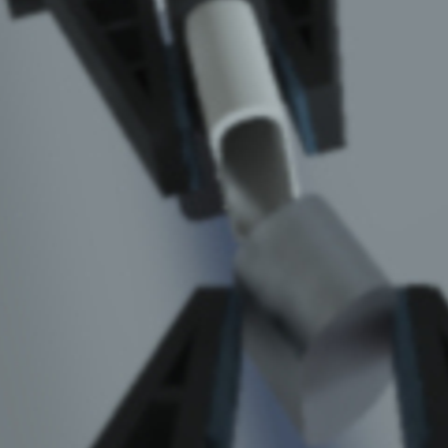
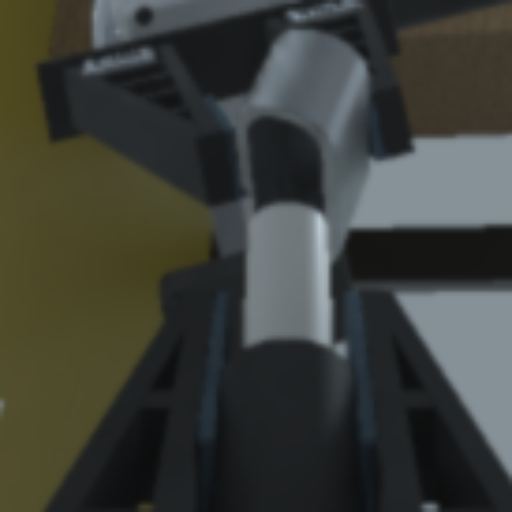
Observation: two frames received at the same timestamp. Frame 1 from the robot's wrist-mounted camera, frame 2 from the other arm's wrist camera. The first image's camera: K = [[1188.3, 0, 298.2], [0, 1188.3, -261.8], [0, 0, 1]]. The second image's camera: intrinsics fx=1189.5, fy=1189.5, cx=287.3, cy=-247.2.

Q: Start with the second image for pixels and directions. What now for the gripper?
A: Swing the held box lid's back end 21 degrees left and 9 degrees to the far side, pivoting on its leading end. Shift the held box lid 5.7 mm to the far side. Then guide it straight on.
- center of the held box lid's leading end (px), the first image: (282, 274)
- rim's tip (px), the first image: (258, 179)
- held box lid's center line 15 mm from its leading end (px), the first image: (346, 363)
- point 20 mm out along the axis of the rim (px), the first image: (291, 299)
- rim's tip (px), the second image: (287, 284)
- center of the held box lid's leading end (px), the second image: (287, 190)
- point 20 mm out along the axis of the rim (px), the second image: (287, 180)
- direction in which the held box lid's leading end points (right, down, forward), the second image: [-0.35, 0.51, -0.79]
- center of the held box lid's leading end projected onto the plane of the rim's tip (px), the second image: (287, 255)
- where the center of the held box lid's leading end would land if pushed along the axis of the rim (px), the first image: (263, 204)
